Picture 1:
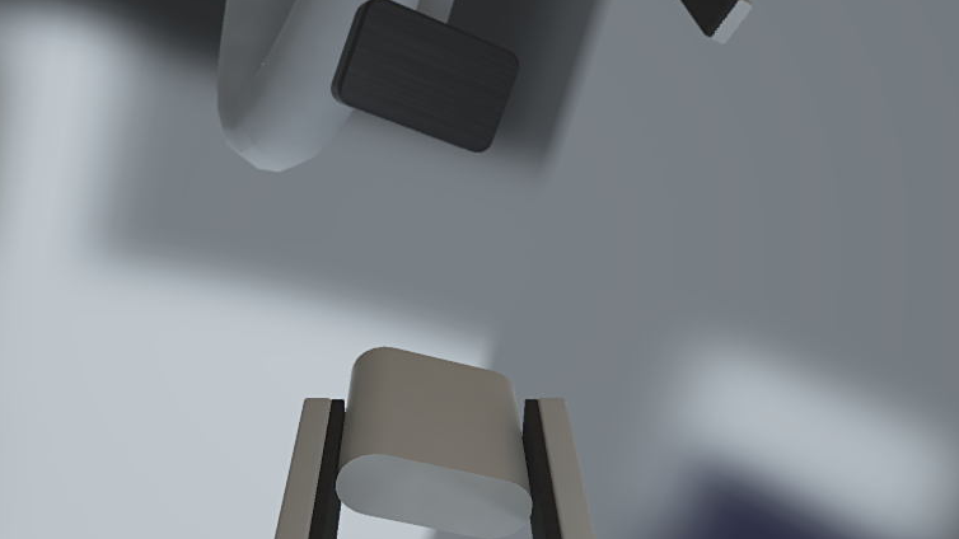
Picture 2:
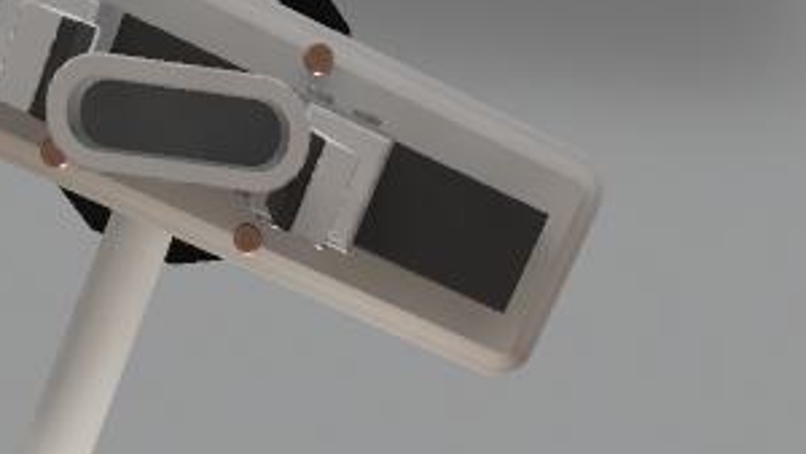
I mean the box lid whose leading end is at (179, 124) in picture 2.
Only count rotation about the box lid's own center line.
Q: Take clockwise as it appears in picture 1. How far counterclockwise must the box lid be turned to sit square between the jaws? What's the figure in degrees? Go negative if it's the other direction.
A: 16.8
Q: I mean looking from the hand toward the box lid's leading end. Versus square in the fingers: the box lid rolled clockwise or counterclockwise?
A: Clockwise
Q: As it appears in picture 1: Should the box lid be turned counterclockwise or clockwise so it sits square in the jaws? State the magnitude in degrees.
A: 16.8° counterclockwise
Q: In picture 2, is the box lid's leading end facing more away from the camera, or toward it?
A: Toward
